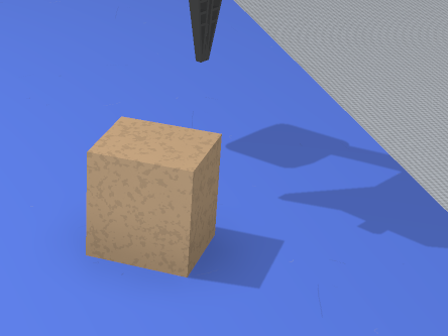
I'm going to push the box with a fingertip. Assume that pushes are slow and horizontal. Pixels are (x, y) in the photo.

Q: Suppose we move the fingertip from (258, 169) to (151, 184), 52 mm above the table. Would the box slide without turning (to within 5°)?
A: No
